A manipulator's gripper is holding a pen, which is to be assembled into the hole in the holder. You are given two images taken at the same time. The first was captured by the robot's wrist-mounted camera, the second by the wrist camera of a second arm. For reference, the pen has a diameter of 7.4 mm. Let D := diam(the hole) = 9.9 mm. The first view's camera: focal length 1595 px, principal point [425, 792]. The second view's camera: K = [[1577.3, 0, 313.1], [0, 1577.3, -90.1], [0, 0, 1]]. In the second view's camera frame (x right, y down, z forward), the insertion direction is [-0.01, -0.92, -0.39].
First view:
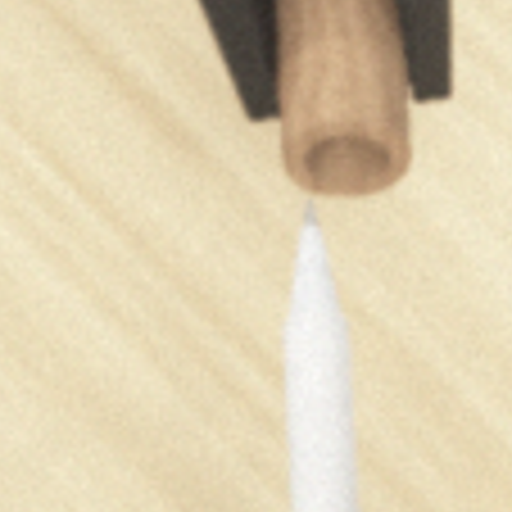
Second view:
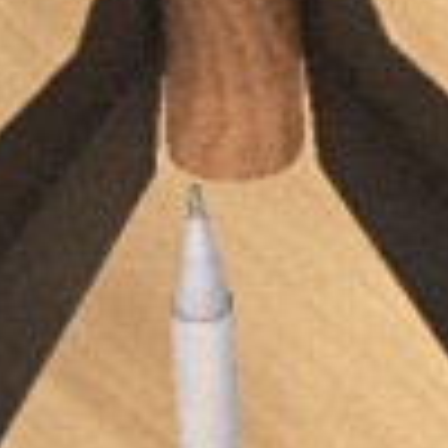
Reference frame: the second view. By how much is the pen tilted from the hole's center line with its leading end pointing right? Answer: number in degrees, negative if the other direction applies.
0
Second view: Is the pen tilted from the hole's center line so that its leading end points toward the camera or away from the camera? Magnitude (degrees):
0°
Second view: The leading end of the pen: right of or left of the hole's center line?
left
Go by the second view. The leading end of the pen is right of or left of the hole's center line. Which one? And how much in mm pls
left, 4.6 mm
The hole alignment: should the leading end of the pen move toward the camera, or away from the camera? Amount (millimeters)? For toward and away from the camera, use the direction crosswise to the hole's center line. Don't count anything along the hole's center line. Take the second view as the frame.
away, 0.2 mm
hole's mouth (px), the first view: [347, 160]
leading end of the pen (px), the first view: [309, 201]
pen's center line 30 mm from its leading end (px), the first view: [322, 444]
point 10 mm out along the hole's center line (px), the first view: [351, 239]
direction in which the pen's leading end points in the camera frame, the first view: [-0.06, -0.98, 0.21]
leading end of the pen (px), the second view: [195, 185]
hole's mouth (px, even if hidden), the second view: [235, 144]
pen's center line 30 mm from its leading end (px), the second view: [206, 401]
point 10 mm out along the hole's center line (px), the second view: [237, 221]
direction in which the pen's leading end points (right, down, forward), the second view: [-0.01, -0.92, -0.39]
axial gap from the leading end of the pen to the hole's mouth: 4.9 mm
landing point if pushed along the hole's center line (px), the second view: [193, 147]
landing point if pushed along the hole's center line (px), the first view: [307, 163]
